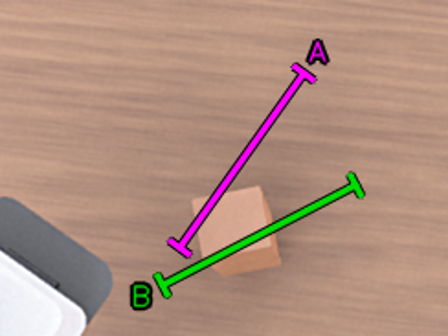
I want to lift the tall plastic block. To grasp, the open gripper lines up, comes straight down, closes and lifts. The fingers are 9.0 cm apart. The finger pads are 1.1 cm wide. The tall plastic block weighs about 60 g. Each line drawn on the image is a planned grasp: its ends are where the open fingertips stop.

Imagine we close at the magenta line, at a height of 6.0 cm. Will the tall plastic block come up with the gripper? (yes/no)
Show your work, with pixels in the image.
Open fingertips: (179, 247) and (303, 73)
Way in: clear.
The fingers overlap it by 4.5 cm from their tips.
They only catch its edge, so the first finger pushes it aside.
Answer: no
